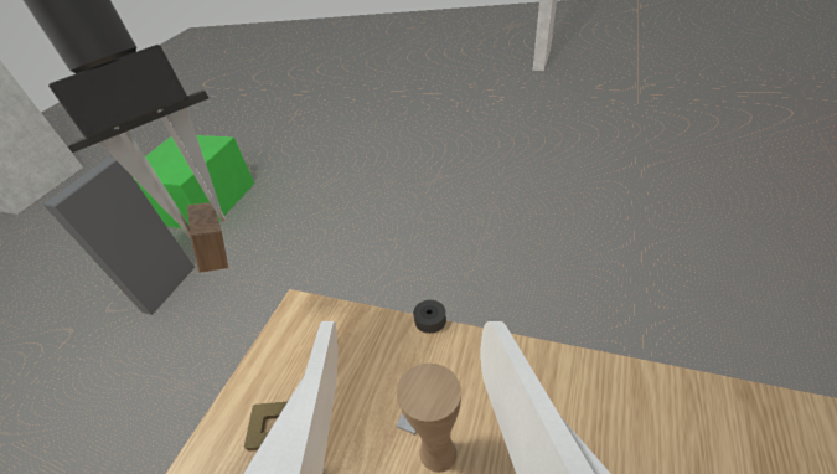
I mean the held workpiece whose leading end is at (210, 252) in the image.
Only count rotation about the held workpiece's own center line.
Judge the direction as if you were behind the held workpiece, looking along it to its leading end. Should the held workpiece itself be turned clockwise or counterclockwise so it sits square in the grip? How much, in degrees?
Clockwise, 18°
